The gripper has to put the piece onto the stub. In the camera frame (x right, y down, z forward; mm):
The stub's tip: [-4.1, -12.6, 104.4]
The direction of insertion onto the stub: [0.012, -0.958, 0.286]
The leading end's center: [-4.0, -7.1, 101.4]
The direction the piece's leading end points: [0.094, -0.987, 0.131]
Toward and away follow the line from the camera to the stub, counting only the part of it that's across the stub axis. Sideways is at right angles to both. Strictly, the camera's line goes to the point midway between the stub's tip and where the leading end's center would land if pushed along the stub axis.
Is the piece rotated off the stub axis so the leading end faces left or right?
Right
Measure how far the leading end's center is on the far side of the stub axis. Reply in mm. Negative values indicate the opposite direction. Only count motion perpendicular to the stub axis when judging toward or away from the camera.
-1.3
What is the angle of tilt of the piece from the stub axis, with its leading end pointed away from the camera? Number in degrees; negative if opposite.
-9.3
